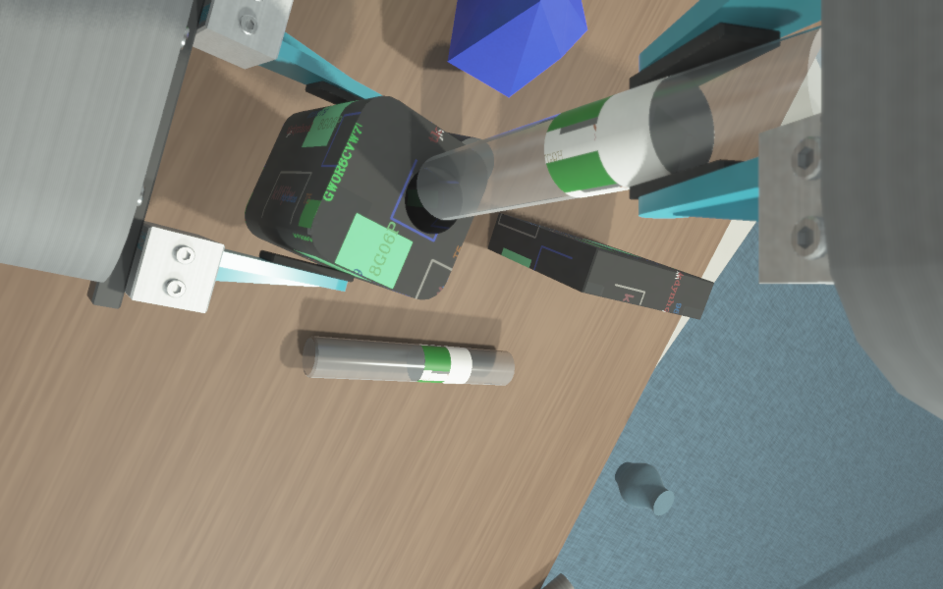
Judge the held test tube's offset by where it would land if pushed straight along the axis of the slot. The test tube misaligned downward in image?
No
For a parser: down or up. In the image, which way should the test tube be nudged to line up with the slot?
down
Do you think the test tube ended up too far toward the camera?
No
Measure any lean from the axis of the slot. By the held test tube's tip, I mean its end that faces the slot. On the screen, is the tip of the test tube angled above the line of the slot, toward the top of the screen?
No
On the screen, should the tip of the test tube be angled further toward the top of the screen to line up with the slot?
Yes
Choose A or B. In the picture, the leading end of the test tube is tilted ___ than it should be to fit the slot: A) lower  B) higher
A
